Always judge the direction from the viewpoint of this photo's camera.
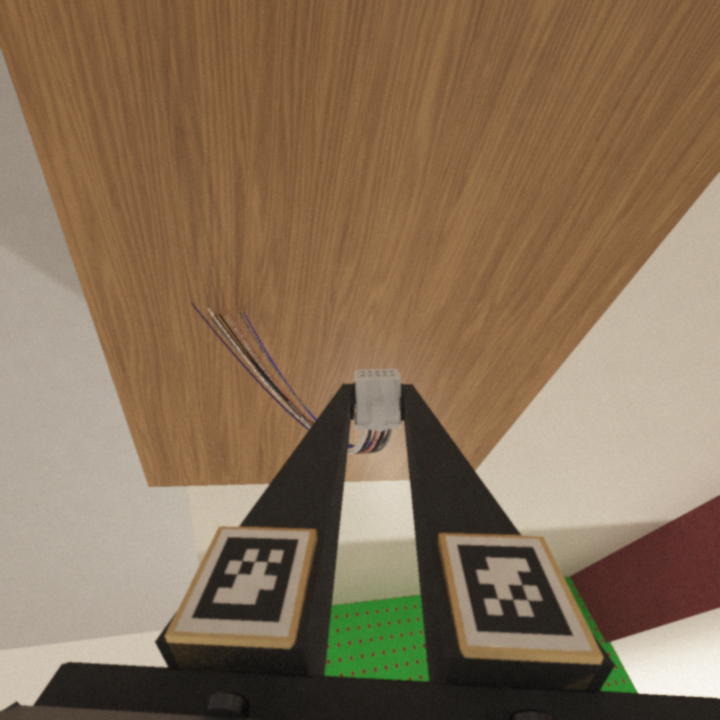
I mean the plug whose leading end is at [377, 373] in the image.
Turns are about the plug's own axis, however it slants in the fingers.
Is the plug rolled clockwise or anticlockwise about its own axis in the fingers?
anticlockwise
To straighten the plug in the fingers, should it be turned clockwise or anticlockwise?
clockwise
